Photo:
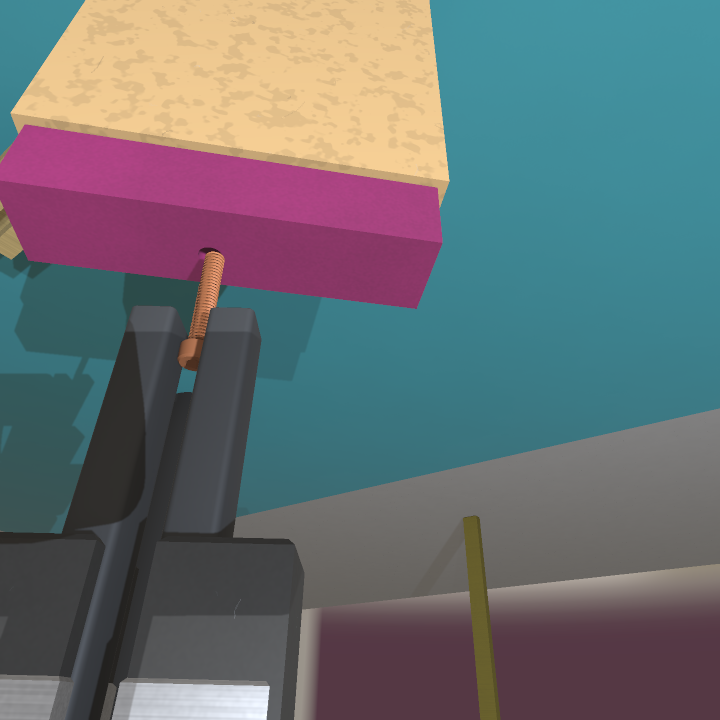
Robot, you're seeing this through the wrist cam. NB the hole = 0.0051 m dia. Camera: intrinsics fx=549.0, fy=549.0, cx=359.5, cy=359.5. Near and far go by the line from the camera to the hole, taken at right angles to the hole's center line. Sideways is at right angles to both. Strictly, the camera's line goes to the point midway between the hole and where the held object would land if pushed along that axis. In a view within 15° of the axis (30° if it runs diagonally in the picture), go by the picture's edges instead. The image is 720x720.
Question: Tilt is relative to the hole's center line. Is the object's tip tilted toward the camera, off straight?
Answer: Yes.
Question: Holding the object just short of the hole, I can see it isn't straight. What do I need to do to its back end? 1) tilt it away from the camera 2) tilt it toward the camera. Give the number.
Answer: 2
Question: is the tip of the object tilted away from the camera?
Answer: no
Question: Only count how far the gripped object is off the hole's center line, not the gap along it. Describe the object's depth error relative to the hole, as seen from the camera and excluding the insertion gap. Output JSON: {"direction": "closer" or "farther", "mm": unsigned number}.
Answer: {"direction": "closer", "mm": 2.7}
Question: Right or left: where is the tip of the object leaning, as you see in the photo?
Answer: left
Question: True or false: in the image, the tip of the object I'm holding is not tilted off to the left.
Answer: False
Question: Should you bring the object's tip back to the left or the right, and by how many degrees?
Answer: The right, 2°
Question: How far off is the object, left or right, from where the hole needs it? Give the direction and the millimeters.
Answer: 0.9 mm right
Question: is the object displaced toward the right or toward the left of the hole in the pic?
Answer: toward the right
